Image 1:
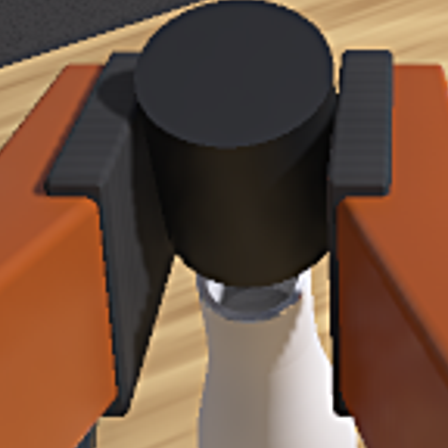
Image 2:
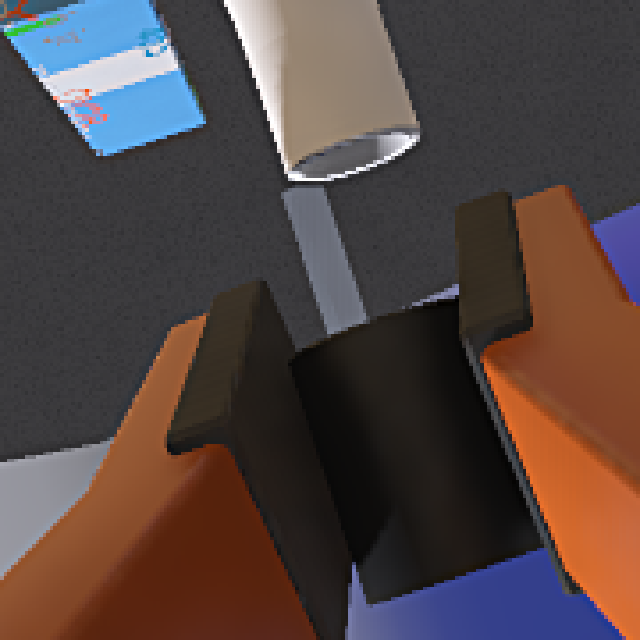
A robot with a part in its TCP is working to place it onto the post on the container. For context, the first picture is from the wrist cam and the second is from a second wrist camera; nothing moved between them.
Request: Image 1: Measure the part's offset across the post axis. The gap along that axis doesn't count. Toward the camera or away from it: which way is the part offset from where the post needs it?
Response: Toward
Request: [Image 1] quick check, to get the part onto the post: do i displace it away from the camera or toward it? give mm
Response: away from the camera, 4.0 mm
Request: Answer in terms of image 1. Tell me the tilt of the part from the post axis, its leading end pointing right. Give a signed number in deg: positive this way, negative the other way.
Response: 0
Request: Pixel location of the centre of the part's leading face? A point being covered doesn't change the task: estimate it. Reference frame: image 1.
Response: [254, 216]
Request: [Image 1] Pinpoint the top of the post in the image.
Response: [252, 273]
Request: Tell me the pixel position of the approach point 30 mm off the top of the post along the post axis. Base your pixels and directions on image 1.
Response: [224, 82]
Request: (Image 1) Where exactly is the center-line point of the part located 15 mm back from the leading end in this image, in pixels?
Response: [240, 113]
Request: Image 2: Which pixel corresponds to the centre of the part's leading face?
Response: [385, 328]
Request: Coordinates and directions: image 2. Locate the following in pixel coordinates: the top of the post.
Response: [355, 156]
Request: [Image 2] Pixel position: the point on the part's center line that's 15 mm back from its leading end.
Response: [444, 504]
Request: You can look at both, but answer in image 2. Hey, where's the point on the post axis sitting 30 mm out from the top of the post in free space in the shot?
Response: [469, 493]
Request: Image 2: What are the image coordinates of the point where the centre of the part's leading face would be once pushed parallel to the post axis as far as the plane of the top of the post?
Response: [326, 155]
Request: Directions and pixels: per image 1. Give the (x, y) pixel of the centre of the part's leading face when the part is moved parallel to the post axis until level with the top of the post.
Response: [266, 304]
